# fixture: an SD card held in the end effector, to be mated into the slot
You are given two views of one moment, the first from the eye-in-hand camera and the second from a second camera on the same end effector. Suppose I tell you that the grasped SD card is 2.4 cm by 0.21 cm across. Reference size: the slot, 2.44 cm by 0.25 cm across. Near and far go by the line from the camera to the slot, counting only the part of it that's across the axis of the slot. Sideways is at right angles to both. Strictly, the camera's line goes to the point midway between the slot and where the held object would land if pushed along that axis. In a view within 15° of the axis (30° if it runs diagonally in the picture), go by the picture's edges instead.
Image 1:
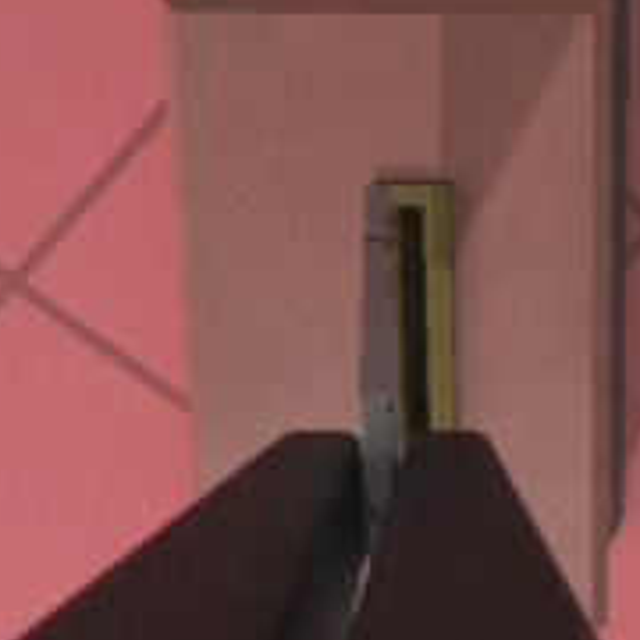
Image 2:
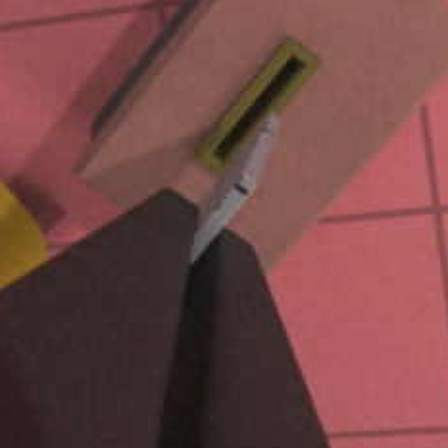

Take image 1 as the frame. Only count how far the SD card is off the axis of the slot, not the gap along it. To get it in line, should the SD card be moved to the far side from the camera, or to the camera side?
To the far side from the camera, 5.9 mm.

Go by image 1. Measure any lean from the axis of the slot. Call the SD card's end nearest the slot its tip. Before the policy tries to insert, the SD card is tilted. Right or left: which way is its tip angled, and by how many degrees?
Left, 12 degrees

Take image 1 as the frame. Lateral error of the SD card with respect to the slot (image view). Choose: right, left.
Left

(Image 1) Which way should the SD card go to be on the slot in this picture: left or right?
right

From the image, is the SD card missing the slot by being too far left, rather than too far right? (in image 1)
Yes
